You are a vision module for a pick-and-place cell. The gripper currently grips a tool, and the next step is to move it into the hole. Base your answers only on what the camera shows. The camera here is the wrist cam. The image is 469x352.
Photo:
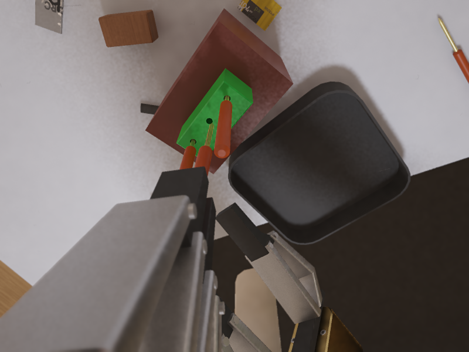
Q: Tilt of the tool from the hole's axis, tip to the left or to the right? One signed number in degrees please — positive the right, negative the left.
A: 1
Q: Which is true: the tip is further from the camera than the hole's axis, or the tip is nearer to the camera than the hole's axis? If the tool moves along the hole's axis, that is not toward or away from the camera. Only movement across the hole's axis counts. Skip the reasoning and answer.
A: Nearer
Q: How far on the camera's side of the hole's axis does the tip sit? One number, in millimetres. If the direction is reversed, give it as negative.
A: 3
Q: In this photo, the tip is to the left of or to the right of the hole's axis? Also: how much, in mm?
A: 2 mm right
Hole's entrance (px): (209, 121)
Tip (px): (212, 123)
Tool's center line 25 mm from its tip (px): (208, 139)
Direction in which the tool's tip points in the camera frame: [0.04, -0.54, 0.84]
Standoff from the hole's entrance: 9 mm
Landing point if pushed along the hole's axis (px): (213, 117)
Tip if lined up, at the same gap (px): (208, 126)
